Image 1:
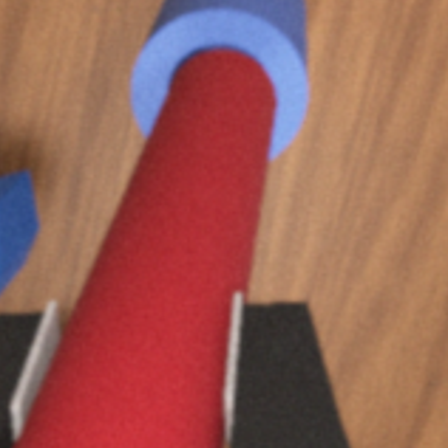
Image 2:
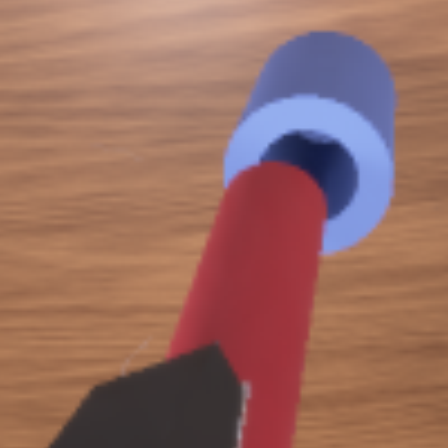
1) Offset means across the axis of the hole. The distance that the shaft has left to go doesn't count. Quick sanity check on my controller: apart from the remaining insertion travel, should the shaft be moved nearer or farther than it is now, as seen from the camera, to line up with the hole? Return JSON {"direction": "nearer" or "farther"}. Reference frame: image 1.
{"direction": "farther"}
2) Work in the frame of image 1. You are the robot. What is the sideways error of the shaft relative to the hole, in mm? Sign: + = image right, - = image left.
+0.7 mm
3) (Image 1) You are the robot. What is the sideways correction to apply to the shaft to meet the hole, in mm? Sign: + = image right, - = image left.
-0.7 mm
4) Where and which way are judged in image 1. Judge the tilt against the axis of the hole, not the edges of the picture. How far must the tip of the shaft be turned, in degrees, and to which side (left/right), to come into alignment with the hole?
2 degrees, left
